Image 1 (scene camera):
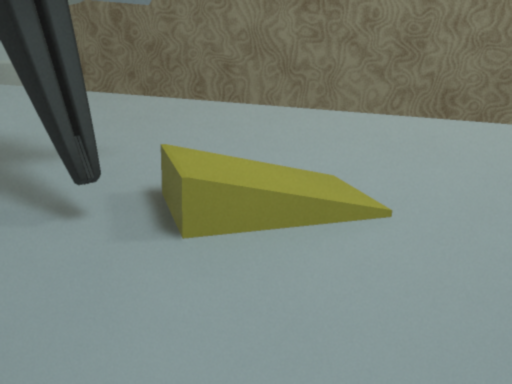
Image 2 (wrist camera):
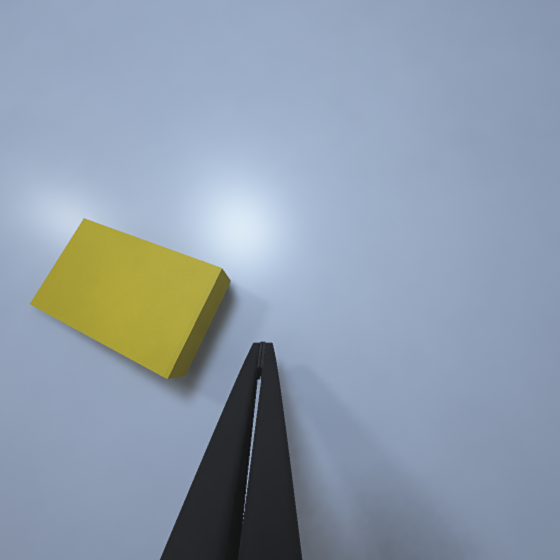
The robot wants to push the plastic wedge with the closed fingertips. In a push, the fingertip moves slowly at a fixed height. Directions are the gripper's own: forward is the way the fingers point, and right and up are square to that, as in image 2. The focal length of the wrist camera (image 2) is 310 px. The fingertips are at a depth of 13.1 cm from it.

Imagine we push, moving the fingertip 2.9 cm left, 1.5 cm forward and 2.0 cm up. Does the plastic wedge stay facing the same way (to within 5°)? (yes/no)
no
